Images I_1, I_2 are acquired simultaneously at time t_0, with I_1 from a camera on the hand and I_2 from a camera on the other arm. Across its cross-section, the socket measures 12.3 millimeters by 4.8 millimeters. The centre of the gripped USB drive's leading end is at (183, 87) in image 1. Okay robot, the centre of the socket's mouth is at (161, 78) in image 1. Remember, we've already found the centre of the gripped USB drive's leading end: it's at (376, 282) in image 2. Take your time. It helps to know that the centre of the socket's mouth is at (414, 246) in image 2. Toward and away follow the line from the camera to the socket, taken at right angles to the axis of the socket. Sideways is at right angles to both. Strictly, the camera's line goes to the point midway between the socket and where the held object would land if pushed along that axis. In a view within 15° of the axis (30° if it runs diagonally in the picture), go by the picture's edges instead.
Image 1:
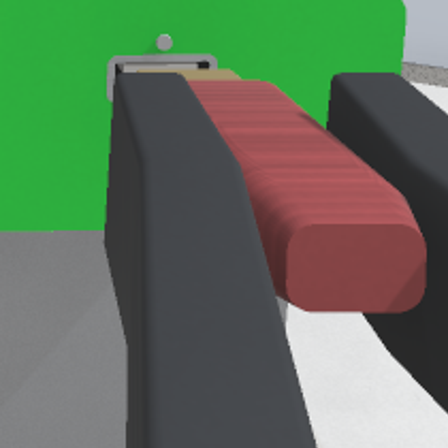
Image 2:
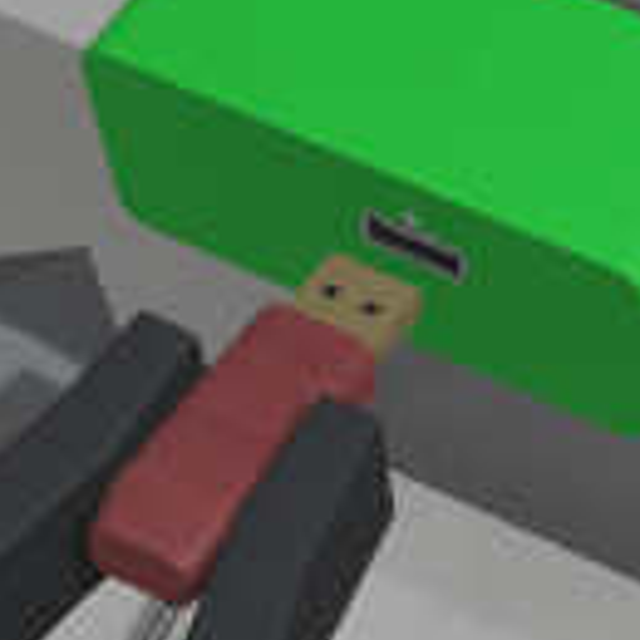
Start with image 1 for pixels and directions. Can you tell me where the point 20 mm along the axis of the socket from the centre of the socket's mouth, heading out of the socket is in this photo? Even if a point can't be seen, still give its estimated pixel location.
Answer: (212, 161)
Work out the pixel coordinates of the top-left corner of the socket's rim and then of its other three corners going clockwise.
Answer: (115, 62), (209, 61), (207, 94), (113, 96)
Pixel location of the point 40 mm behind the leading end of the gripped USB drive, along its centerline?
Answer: (318, 229)
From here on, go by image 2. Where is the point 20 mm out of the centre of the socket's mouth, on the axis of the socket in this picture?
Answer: (325, 372)
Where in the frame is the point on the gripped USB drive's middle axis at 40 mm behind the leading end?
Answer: (181, 517)
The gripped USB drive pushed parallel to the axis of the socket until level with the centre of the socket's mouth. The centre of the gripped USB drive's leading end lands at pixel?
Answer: (413, 230)
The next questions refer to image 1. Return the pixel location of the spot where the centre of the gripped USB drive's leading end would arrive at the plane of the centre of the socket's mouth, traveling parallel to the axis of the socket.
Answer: (163, 56)
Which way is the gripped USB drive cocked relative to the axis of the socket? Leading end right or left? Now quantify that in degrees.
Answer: left, 5 deg
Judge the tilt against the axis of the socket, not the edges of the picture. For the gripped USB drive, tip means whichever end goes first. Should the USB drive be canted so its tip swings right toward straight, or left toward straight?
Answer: Right
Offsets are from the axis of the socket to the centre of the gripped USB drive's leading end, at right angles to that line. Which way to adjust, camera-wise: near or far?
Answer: Far.
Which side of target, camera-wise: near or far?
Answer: Near.
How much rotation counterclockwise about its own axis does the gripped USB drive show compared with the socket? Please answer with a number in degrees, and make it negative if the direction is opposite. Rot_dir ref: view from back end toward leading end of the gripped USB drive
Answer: -1
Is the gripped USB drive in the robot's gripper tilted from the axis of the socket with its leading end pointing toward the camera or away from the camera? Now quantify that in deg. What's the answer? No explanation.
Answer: away, 8 deg
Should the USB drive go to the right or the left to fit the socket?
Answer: It should go to the left.
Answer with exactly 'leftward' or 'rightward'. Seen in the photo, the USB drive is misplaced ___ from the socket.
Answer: rightward
